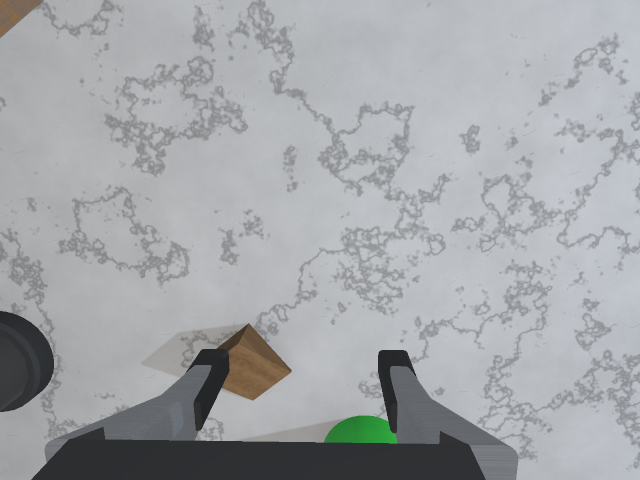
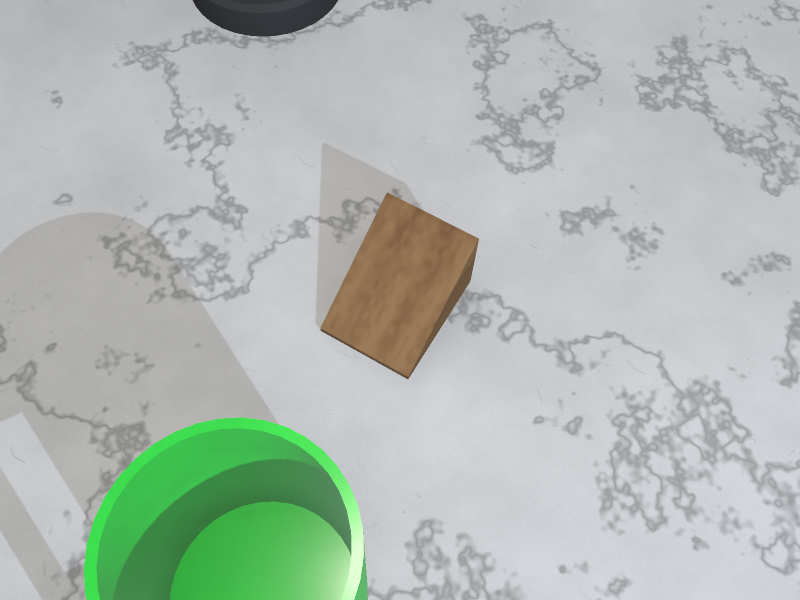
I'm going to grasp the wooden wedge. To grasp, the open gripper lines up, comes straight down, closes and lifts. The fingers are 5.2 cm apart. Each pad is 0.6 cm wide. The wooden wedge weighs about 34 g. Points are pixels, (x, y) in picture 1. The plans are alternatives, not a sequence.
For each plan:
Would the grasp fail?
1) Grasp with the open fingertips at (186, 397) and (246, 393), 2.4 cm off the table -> Yes
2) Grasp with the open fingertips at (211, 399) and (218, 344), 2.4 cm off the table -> Yes
